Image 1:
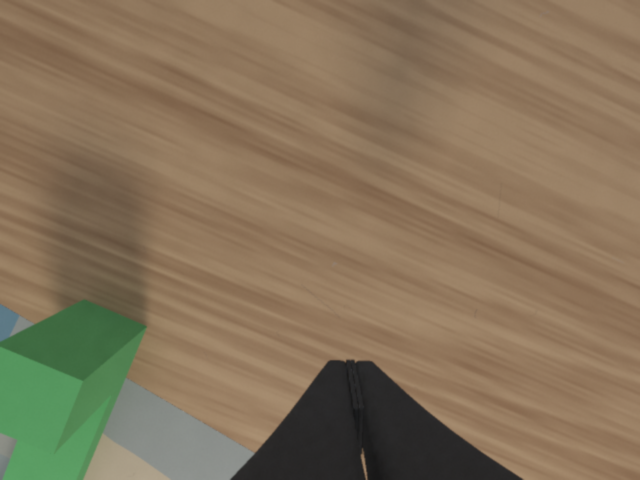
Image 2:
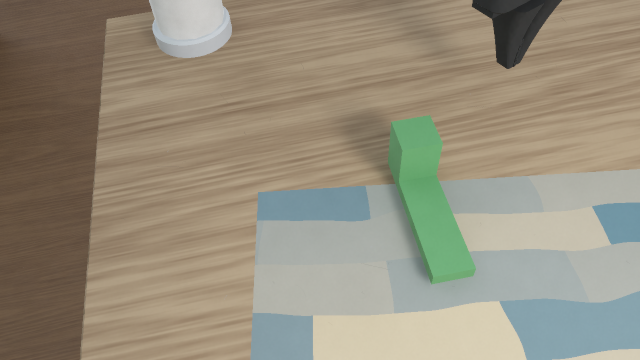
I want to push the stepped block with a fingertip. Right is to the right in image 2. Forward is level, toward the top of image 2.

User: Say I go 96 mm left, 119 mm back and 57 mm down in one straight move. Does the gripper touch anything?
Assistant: Yes
